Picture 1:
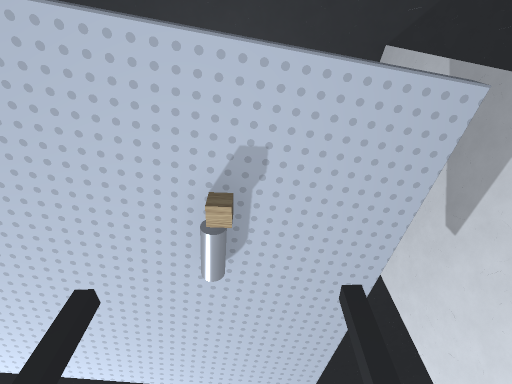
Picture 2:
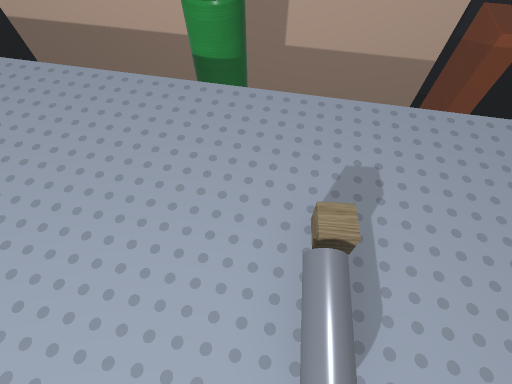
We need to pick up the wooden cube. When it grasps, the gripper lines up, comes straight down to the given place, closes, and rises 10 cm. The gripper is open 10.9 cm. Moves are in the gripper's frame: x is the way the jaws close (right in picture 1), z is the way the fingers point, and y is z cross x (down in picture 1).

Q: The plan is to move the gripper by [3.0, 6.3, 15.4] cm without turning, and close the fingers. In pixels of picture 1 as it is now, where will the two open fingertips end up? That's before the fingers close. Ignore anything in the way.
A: [217, 208] and [322, 206]

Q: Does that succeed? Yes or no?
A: No

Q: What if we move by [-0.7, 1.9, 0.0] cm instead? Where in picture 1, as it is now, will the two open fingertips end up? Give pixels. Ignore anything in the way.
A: [97, 320] and [320, 316]

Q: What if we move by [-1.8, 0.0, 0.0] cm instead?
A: [59, 295] and [300, 291]
